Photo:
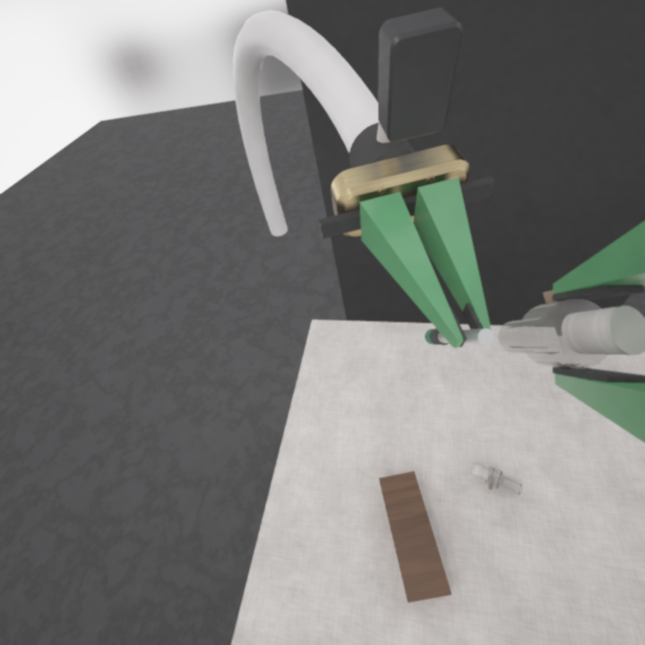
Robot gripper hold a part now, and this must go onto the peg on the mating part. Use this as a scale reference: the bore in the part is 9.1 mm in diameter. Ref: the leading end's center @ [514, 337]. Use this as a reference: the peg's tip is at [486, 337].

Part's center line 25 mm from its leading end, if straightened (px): [556, 337]
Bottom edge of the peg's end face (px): [486, 345]
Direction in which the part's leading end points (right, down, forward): [0.02, 0.08, 1.00]
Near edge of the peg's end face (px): [477, 337]
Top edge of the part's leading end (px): [513, 321]
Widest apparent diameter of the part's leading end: 33 px
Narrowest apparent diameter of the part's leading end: 31 px

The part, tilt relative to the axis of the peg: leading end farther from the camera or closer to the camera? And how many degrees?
0 deg
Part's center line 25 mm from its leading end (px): [555, 334]

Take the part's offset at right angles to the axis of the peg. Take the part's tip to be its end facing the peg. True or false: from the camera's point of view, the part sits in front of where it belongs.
True

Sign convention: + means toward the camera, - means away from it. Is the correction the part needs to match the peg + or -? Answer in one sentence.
The correction is -.
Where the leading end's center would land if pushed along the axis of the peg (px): [483, 336]

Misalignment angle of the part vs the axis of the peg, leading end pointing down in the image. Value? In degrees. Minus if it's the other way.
2
